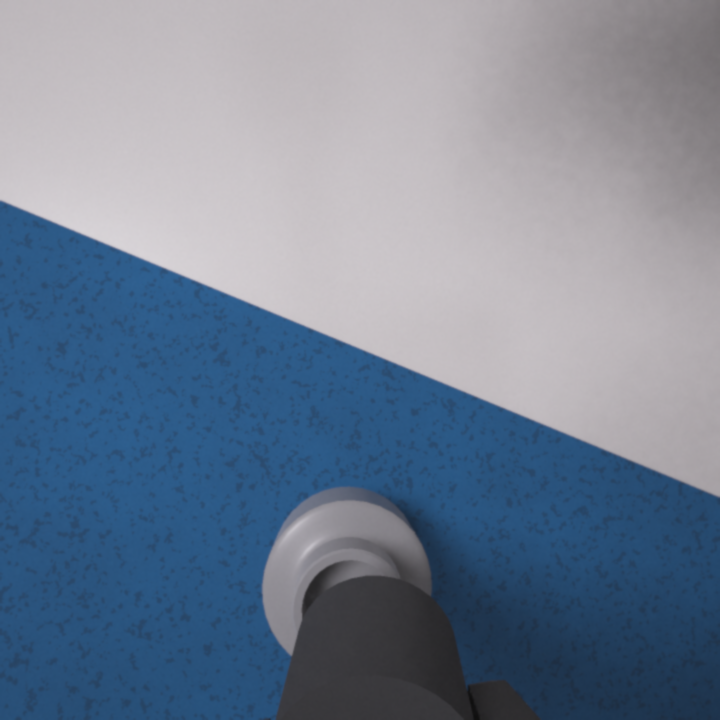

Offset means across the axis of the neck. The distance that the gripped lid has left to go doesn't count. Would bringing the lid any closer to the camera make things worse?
No
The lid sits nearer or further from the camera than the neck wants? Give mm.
Further, 2 mm.
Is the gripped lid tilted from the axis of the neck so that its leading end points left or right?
right
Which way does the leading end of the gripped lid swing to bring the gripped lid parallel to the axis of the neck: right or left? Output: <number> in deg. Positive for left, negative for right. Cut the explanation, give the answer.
7
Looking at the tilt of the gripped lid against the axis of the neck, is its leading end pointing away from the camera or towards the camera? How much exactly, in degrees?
towards, 10°
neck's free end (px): (349,609)
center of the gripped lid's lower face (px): (375,649)
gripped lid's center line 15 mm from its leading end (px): (375,705)
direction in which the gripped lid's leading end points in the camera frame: [0.05, -0.11, 0.99]
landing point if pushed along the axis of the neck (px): (369,612)
